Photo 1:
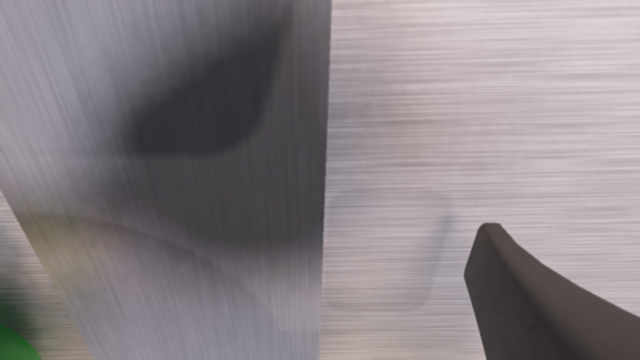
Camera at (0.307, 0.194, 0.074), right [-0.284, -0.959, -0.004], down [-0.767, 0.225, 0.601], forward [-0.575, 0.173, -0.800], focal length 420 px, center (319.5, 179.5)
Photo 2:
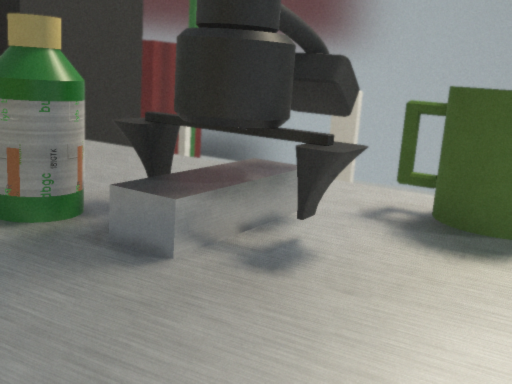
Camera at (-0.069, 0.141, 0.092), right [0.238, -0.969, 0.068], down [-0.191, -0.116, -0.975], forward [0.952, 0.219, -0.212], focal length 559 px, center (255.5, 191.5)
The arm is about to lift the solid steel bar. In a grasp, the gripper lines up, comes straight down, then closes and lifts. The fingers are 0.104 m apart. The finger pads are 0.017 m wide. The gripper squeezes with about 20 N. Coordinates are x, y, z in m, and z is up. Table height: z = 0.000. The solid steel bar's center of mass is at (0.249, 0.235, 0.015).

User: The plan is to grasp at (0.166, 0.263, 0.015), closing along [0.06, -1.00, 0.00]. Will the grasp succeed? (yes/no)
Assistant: no
